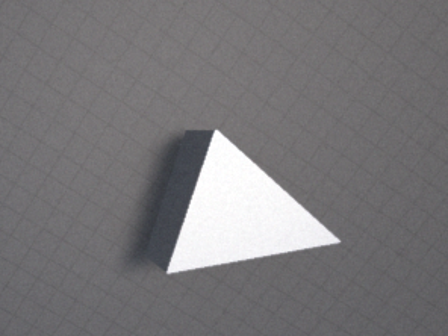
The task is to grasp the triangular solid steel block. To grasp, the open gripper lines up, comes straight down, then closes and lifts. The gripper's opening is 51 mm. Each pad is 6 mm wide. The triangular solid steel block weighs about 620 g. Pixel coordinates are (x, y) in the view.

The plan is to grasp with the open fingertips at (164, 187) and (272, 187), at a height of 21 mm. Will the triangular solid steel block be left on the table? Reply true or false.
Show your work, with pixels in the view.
Way in: a finger hits the triangular solid steel block at (287, 196).
Answer: true
